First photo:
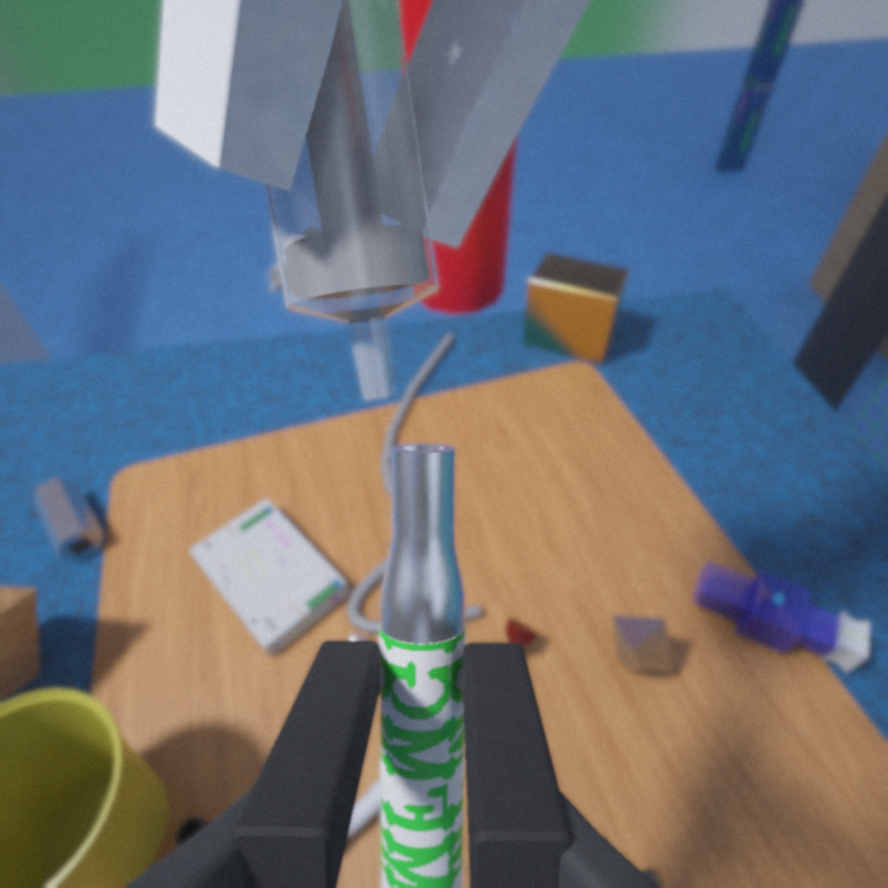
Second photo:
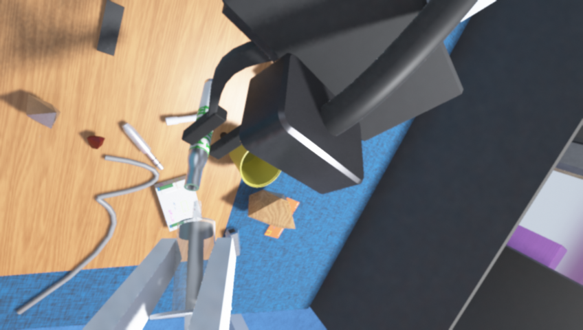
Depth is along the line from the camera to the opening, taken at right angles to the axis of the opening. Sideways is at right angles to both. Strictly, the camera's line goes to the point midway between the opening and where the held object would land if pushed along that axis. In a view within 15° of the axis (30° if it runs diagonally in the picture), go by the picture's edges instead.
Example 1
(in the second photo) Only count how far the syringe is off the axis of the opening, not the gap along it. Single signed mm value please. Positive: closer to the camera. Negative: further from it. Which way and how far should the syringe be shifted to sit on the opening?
4.3

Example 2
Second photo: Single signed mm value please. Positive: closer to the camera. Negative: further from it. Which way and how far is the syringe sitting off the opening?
-4.3

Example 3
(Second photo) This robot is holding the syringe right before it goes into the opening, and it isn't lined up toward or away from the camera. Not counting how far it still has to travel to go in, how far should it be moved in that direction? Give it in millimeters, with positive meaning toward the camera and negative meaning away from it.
+4.3 mm

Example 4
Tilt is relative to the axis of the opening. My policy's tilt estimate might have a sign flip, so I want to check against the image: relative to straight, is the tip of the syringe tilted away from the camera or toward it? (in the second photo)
The tip is tilted toward the camera.

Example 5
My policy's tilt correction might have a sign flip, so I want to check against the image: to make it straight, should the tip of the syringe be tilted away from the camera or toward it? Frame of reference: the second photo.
The tip should be tilted away from the camera.

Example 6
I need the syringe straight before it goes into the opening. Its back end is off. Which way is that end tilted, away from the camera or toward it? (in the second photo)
Away from the camera.

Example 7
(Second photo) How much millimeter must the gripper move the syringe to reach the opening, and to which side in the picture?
5.3 mm to the left

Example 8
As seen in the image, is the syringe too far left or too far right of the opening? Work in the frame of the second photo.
Too far right

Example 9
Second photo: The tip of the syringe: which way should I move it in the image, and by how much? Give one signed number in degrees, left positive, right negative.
-7.5°

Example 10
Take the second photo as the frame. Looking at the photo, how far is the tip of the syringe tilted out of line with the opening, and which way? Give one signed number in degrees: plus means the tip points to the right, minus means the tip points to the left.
-7.5°
